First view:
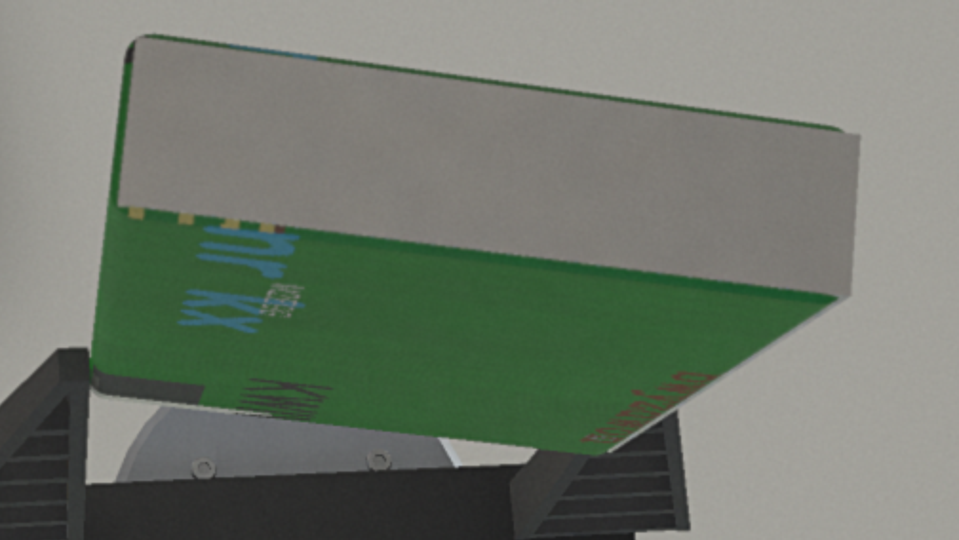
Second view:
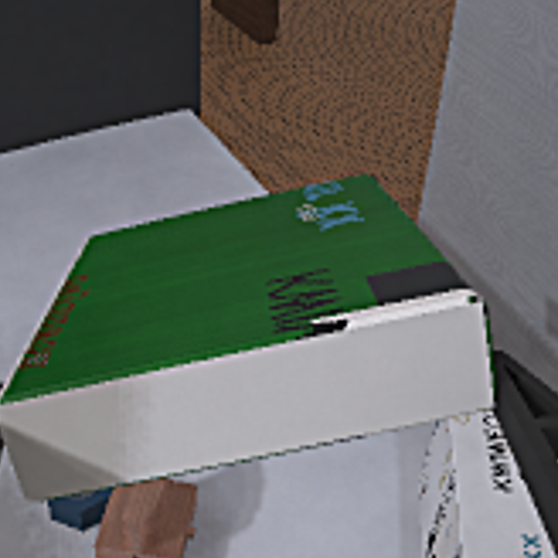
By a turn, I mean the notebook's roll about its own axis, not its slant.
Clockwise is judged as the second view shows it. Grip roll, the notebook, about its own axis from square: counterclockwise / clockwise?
Counterclockwise
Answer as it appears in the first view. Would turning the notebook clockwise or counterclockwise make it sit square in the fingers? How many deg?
9.1 deg counterclockwise
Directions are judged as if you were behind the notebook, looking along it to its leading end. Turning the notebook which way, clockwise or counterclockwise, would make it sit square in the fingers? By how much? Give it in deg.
9.1 deg clockwise
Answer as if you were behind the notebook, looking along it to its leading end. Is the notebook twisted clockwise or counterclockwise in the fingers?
Counterclockwise
